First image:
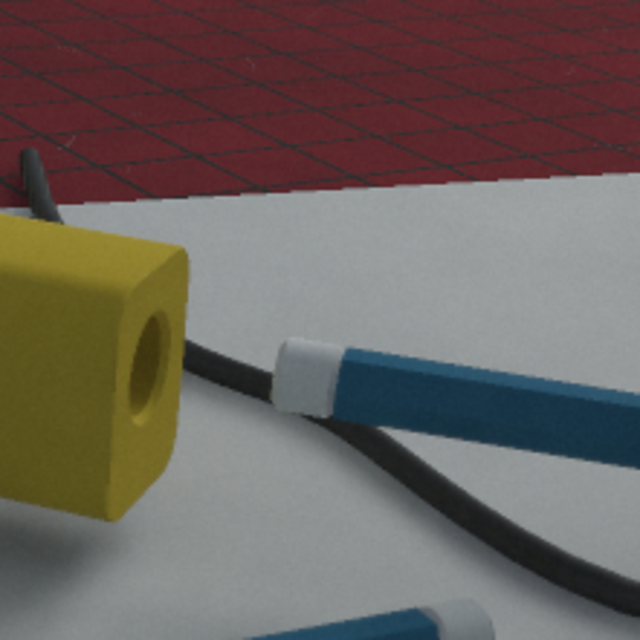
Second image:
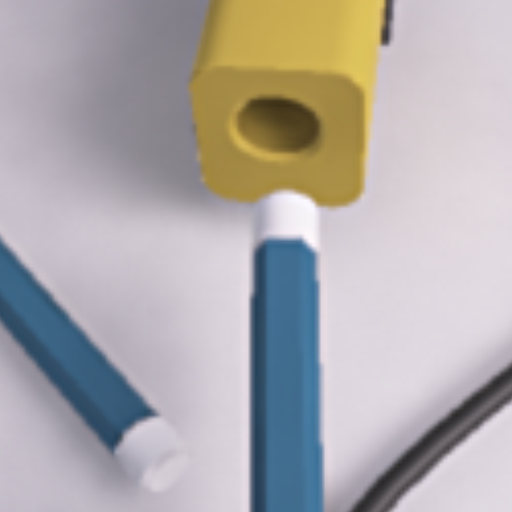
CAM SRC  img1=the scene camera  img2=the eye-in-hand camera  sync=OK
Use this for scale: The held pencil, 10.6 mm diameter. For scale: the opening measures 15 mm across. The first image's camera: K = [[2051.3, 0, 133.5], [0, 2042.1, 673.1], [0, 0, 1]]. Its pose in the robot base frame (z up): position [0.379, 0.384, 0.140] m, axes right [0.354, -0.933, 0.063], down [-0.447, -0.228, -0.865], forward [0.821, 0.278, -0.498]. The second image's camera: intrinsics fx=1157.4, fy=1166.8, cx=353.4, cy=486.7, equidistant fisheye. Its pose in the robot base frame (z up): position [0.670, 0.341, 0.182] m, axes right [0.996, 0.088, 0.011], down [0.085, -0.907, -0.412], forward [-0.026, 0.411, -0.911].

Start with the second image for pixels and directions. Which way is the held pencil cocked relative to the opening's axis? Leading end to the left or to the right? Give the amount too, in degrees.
Left, 7.2 deg

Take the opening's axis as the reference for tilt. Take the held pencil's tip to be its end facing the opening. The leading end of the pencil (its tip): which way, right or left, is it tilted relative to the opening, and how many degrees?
Left, 7.2°

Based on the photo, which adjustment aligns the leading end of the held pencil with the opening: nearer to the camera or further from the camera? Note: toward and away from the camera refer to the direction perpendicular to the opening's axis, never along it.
Further

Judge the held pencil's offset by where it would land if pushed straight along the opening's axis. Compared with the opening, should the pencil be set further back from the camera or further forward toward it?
Further back

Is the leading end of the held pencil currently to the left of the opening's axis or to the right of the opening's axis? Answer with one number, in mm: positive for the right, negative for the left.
3.4

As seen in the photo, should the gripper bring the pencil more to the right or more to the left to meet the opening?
It should bring it more to the left.
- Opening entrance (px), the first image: (150, 368)
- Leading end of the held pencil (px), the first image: (277, 372)
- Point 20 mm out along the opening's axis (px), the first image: (280, 393)
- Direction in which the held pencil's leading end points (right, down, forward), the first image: [-0.97, -0.19, 0.17]
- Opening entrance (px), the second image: (276, 130)
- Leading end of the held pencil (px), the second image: (284, 207)
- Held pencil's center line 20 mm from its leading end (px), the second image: (284, 311)
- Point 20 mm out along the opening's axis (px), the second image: (261, 220)
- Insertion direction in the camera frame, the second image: [0.09, -0.91, 0.41]
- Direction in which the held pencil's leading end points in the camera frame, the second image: [-0.04, -0.92, 0.40]
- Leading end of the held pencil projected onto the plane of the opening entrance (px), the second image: (297, 125)
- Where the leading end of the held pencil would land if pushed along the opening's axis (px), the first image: (159, 349)

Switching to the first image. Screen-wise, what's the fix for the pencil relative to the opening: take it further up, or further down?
Take it further down on the screen.

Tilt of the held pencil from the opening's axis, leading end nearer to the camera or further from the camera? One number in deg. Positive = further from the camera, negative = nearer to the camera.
-6.9
